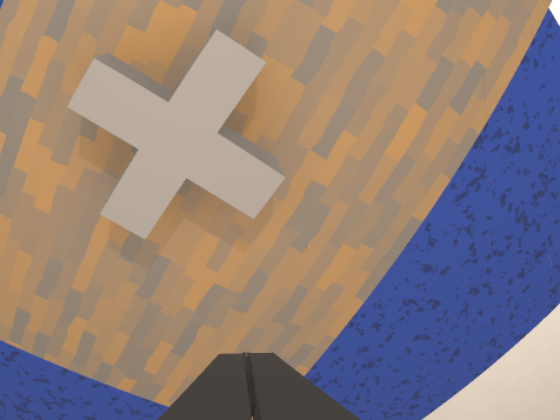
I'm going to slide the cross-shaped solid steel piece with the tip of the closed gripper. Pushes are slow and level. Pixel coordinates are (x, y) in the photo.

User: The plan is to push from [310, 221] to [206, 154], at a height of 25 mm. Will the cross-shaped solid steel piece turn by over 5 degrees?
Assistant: No

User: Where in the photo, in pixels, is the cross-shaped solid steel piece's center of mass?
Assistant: [179, 132]

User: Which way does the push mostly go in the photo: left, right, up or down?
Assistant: left
